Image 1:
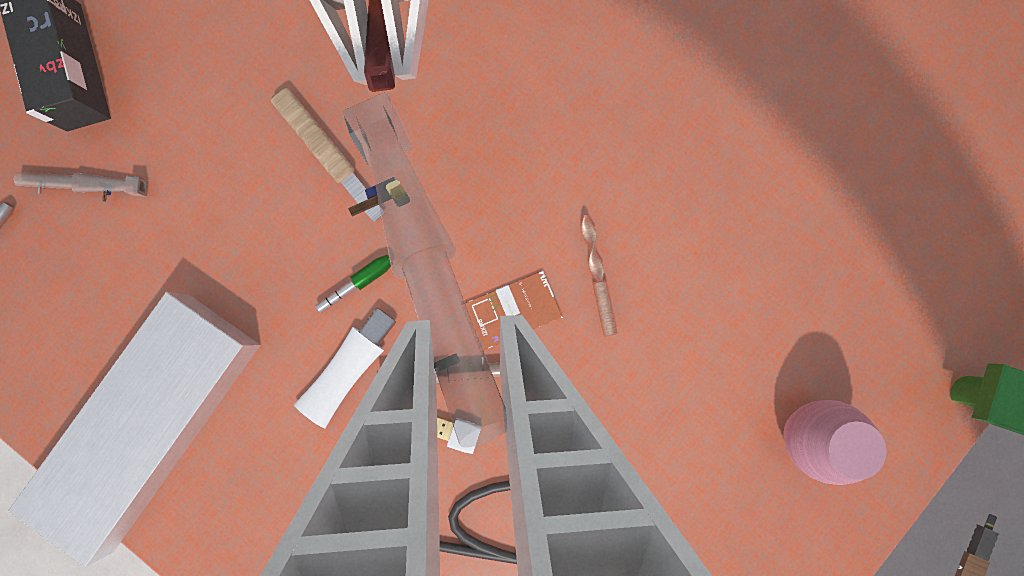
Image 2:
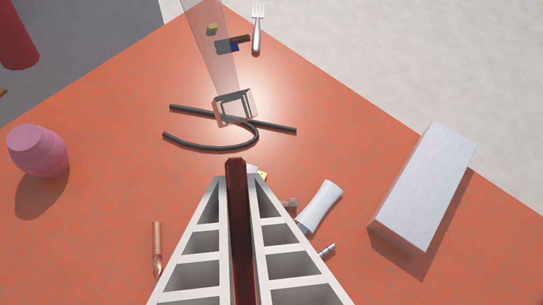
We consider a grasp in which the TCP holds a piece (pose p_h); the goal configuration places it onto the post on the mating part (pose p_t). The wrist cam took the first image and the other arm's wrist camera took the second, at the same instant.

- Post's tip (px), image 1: (379, 82)
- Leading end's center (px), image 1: (373, 118)
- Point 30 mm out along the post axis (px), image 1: (376, 158)
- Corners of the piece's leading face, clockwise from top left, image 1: (340, 110), (386, 90), (404, 125), (362, 144)
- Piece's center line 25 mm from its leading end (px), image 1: (399, 191)
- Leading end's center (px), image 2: (238, 122)
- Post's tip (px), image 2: (234, 158)
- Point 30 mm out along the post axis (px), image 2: (227, 57)
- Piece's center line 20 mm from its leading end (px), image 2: (219, 59)
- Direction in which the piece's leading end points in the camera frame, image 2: [0.29, 0.96, 0.06]
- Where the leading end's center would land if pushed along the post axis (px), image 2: (240, 156)
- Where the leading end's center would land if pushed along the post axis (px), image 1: (374, 92)

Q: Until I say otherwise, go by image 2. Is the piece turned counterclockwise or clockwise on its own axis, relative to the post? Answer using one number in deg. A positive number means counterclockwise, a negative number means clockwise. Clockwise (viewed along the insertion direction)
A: 11

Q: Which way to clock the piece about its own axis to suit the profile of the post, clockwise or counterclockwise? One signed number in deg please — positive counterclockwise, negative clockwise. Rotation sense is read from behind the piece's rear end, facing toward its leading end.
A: -11

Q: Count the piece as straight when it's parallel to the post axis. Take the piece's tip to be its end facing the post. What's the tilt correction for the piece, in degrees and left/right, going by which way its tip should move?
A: 13° left

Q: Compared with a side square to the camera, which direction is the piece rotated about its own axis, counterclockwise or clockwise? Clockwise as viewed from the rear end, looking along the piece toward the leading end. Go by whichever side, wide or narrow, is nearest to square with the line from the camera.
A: Counterclockwise

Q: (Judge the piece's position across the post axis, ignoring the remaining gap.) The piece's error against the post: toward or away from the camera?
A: Away

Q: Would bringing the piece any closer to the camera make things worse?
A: No

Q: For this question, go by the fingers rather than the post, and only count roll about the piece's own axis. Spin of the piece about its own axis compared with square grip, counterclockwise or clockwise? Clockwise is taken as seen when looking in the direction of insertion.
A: Counterclockwise

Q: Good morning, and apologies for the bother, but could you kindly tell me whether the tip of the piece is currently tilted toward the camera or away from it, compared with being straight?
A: Toward

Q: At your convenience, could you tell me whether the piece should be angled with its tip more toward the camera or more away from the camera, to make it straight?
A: Away

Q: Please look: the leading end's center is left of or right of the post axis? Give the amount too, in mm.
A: 1.8 mm right
